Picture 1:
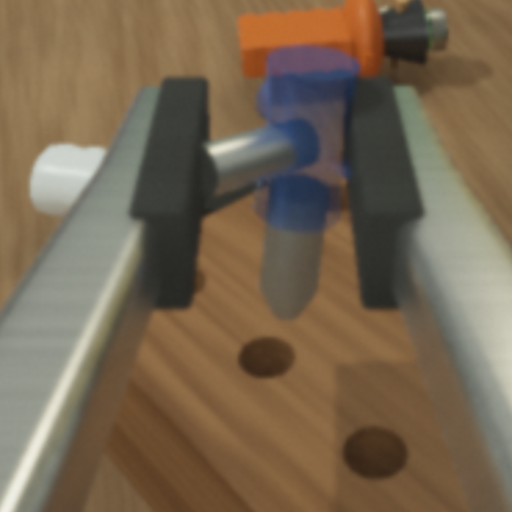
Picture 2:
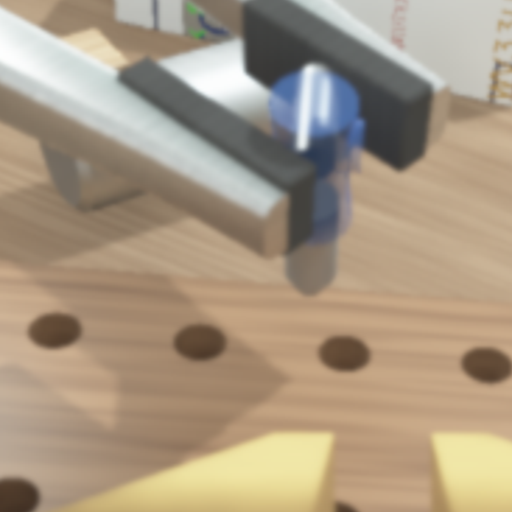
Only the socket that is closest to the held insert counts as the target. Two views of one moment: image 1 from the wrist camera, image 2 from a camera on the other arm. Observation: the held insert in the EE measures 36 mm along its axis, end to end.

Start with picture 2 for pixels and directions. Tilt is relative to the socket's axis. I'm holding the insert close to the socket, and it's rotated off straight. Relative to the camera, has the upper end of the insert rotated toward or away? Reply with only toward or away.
toward

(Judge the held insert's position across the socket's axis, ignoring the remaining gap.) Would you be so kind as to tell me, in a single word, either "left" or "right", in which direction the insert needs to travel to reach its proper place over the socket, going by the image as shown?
right

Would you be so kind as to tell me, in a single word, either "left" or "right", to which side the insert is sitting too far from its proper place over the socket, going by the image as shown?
left

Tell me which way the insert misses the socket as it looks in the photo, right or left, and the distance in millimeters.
Left, 5.9 millimeters
